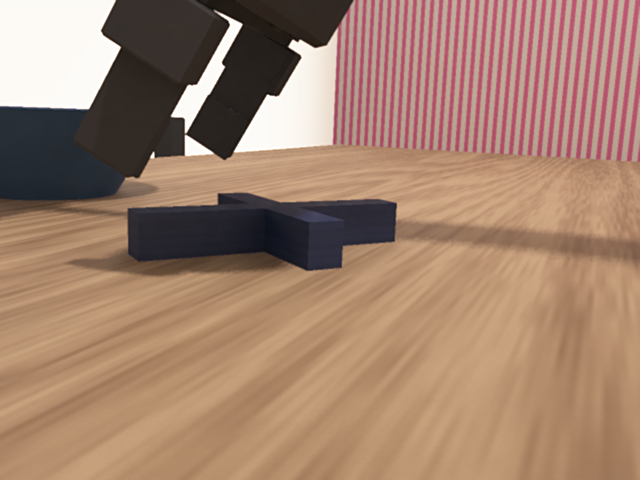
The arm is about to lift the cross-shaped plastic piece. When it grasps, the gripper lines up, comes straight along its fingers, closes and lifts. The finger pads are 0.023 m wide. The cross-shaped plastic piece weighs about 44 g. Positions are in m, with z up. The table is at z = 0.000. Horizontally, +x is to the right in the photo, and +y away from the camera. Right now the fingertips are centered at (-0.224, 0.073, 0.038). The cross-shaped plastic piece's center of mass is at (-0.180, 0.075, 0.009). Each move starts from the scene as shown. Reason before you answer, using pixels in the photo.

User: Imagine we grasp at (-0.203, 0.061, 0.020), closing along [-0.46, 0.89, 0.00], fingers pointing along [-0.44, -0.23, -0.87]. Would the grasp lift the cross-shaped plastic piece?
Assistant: Open fingertips: (179, 189) and (261, 222)
Their height above the table: 0.020 m
Way in: clear.
The fingers overlap it by 0.004 m from their tips.
Width at the pads: 0.014 m
Once gripped, the pads press on it about 5° from head-on.
Weight: about 44 g
Center of mass: (272, 226)
The pads can hold that.
Answer: Yes

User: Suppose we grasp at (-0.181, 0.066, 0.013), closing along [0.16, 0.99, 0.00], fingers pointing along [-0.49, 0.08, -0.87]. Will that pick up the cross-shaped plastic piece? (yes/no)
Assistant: Open fingertips: (238, 243) and (294, 206)
Their height above the table: 0.013 m
Way in: clear.
The fingers overlap it by 0.013 m from their tips.
They meet a corner or a slope.
That's too steep for friction to hold.
Answer: no

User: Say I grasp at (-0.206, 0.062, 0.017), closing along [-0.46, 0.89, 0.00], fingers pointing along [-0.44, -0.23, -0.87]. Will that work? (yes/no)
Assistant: Open fingertips: (173, 194) and (252, 230)
Their height above the table: 0.017 m
Way in: clear.
The fingers overlap it by 0.008 m from their tips.
Width at the pads: 0.014 m
Once gripped, the pads press on it head-on.
Weight: about 44 g
Center of mass: (272, 226)
The pads can hold that.
Answer: yes

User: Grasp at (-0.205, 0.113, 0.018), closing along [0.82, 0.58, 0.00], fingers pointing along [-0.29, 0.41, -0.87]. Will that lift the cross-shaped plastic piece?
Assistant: Open fingertips: (126, 195) and (311, 188)
Their height above the table: 0.018 m
Way in: clear.
The fingers overlap it by 0.006 m from their tips.
Width at the pads: 0.014 m
Once gripped, the pads press on it head-on.
Weight: about 44 g
Center of mass: (272, 226)
The pads can hold that.
Answer: Yes.

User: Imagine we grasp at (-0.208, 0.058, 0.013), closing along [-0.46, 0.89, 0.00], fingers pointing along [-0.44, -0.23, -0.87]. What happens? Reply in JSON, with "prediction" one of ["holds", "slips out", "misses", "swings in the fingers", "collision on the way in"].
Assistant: Open fingertips: (167, 203) and (245, 242)
Their height above the table: 0.013 m
Way in: clear.
The fingers overlap it by 0.012 m from their tips.
Width at the pads: 0.015 m
Once gripped, the pads press on it head-on.
Weight: about 44 g
Center of mass: (272, 226)
The pads can hold that.
Answer: {"prediction": "holds"}

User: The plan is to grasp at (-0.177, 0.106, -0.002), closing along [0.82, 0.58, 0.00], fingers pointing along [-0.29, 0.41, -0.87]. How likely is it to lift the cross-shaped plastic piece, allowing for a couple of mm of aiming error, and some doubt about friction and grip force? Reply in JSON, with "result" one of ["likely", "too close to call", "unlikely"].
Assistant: Open fingertips: (188, 247) and (364, 231)
Their height above the table: -0.002 m
Way in: a finger hits the cross-shaped plastic piece at (210, 210).
Answer: {"result": "unlikely"}
